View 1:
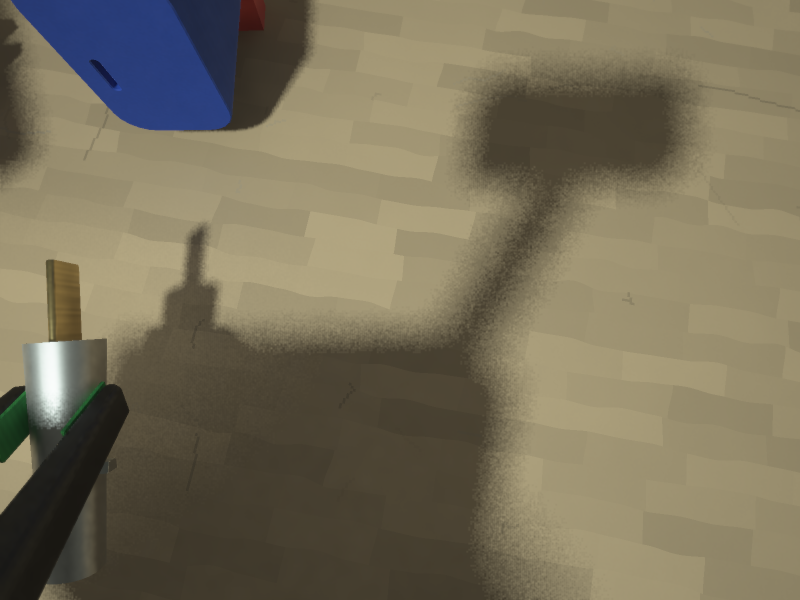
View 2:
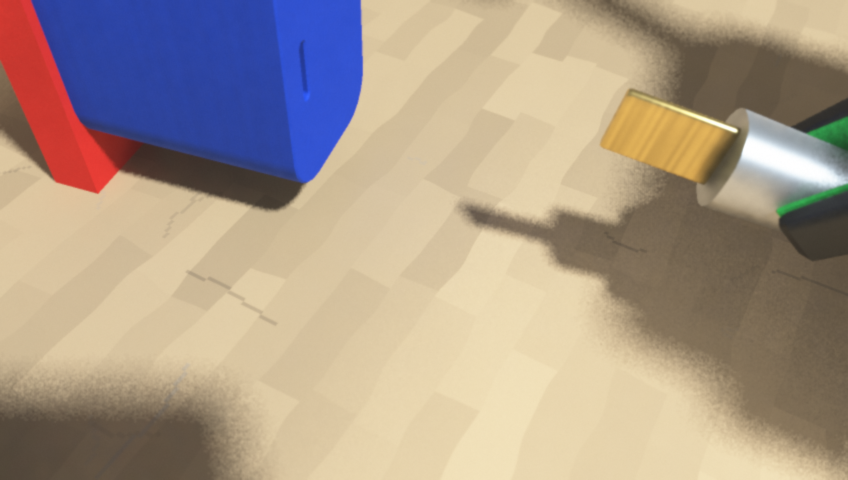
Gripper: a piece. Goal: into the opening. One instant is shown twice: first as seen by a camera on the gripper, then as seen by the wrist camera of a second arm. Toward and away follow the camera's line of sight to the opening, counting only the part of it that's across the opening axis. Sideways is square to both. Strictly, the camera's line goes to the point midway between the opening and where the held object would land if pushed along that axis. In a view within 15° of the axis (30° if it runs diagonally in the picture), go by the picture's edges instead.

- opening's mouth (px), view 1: (106, 76)
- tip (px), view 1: (63, 262)
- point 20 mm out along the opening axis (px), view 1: (95, 146)
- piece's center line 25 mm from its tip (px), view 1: (67, 376)
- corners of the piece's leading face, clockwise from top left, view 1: (45, 259), (53, 259), (79, 265), (71, 265)
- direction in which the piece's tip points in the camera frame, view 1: [-0.06, -1.00, 0.04]
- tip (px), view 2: (613, 117)
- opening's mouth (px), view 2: (304, 71)
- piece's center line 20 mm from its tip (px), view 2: (737, 163)
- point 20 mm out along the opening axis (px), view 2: (417, 97)
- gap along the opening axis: 51.3 mm
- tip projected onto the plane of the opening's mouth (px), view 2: (301, 49)
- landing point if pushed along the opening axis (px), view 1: (93, 63)

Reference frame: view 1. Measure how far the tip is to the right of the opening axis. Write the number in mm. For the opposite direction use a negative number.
-2.9

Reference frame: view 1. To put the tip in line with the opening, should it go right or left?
right

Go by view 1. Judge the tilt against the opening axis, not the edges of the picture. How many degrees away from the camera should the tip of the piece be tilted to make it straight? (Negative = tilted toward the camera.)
8°

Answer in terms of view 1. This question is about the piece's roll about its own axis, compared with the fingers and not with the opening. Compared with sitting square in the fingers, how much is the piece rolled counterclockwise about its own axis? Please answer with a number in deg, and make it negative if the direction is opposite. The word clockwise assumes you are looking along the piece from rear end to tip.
-6

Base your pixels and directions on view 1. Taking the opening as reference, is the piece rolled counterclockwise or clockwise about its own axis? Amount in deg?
6° clockwise

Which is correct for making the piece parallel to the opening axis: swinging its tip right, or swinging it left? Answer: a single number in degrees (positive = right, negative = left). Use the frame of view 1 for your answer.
9

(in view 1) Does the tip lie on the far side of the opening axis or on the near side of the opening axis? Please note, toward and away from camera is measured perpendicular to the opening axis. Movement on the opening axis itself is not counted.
near side

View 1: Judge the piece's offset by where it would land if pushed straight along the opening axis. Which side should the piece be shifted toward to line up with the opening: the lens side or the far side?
the far side

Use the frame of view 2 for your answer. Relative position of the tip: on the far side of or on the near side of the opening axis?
near side

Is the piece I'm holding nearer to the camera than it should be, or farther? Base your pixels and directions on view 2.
It's nearer than it should be.
